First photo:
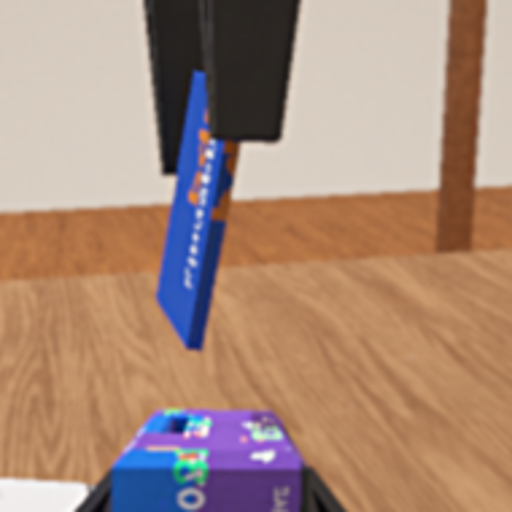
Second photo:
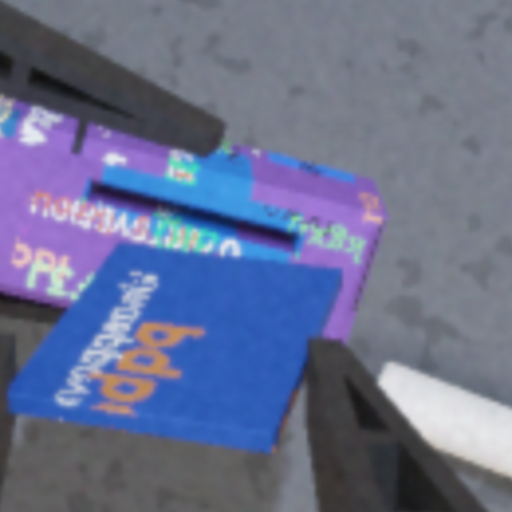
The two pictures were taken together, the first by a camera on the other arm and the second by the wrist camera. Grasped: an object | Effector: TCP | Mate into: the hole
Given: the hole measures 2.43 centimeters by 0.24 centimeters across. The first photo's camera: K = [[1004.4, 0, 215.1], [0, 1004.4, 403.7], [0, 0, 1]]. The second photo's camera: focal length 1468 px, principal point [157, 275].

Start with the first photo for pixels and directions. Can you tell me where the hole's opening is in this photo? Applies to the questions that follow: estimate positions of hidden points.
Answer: [178, 423]

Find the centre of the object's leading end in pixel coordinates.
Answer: [176, 323]

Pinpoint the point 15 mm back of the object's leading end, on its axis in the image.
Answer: [196, 213]

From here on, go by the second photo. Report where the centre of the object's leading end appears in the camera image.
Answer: [229, 263]

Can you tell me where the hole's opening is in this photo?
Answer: [193, 219]

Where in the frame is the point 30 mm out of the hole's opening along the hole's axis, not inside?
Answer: [195, 320]

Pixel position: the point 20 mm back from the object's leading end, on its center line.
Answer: [175, 355]

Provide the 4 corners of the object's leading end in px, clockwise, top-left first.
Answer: [119, 240], [343, 268], [342, 286], [119, 258]

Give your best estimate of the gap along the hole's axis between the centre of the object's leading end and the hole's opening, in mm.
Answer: 13 mm

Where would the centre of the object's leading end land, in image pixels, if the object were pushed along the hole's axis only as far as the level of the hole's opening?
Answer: [225, 223]

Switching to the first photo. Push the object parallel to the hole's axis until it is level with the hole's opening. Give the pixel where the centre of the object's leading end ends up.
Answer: [176, 420]

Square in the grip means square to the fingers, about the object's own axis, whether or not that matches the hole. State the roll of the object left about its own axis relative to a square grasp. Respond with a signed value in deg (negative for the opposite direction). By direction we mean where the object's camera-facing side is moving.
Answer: -1

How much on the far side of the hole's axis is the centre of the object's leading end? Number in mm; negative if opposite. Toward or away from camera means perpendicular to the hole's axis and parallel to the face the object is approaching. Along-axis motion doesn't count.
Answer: 4

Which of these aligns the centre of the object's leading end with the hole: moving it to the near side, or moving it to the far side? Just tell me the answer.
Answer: Near side

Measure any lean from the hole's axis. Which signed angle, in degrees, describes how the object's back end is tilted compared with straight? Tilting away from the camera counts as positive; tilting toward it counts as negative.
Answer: -14°

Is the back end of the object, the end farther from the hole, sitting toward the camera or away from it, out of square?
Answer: Toward the camera

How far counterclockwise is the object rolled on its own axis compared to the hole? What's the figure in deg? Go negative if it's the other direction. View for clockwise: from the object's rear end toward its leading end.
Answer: 14

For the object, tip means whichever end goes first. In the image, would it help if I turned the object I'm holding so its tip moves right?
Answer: Yes

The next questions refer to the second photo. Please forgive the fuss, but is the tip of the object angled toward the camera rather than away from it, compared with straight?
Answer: Yes
